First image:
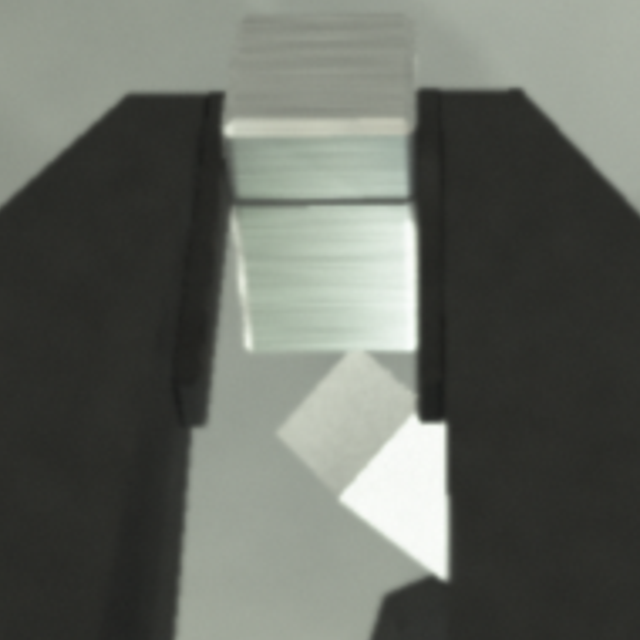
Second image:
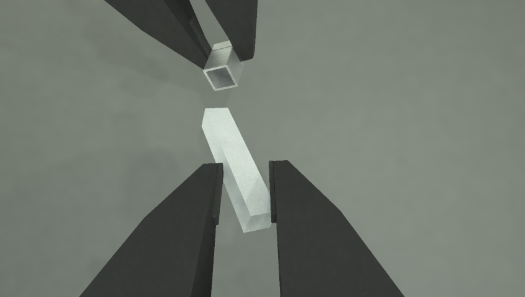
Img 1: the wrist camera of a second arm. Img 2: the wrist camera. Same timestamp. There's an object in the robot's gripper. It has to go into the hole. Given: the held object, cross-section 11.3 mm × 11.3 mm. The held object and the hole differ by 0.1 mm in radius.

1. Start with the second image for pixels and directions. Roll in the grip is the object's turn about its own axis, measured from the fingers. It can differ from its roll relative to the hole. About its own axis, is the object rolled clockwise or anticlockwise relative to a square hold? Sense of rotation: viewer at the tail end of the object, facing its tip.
clockwise
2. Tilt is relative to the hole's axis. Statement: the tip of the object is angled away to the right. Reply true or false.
false
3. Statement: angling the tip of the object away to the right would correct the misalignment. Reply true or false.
true
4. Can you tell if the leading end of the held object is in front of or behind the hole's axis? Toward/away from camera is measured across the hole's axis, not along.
behind
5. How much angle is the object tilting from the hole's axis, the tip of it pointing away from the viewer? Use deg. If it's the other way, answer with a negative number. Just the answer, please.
11
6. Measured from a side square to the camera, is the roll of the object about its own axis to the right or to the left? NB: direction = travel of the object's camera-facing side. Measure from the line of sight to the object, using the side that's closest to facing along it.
right
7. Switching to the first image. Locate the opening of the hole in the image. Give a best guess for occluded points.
(336, 287)
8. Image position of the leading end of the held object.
(347, 418)
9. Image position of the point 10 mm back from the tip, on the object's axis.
(400, 463)
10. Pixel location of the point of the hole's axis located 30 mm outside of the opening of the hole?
(351, 512)
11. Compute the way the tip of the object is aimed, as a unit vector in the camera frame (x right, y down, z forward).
[-0.48, -0.55, -0.69]
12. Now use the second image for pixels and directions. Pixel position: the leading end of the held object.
(214, 117)
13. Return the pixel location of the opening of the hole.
(220, 78)
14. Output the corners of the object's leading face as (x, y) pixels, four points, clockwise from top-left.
(205, 108), (227, 107), (223, 125), (201, 126)
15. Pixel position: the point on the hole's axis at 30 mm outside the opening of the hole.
(206, 119)
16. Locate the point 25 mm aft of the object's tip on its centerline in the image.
(230, 153)
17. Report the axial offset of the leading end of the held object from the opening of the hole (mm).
23 mm
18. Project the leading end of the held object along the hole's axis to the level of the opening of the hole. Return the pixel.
(224, 86)
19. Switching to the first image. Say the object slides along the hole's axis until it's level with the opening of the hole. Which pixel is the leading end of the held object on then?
(336, 241)
